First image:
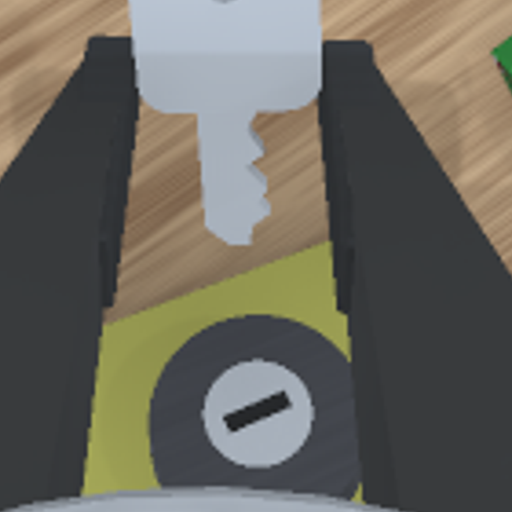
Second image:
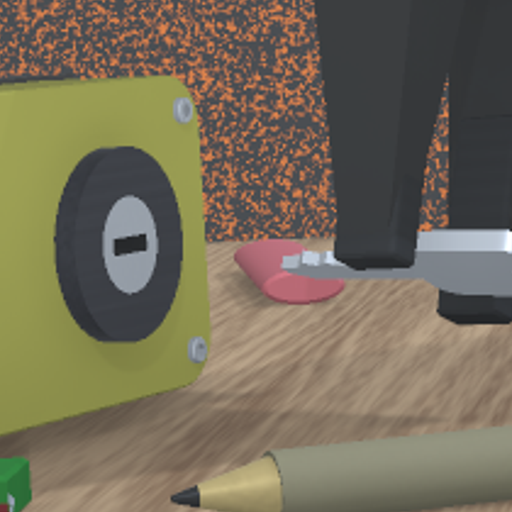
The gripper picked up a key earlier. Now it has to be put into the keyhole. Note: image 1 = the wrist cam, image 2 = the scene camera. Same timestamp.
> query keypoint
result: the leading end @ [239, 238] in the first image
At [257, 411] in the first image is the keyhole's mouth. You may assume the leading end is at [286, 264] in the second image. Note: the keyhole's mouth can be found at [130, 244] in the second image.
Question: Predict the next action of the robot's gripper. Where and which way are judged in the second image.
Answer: Turn the key 23° anticlockwise, as seen from its tail end. Move the key 3.0 mm toward the top of the picture. Then guide it straight in.
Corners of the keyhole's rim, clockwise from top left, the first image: [222, 416], [284, 389], [292, 406], [229, 433]
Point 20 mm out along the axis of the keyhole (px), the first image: [251, 297]
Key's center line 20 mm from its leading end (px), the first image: [231, 109]
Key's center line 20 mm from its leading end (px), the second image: [410, 264]
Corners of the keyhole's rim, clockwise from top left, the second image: [112, 239], [146, 233], [147, 250], [113, 256]
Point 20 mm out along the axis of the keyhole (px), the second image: [246, 243]
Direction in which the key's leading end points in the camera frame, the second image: [-0.84, -0.01, 0.54]
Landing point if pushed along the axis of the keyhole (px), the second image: [131, 265]
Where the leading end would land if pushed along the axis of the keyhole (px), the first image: [248, 391]
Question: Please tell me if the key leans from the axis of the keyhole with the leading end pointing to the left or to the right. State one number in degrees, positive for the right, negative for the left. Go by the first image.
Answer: 0
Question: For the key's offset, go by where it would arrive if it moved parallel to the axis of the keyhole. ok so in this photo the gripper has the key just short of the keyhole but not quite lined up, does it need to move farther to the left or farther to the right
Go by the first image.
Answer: farther to the right
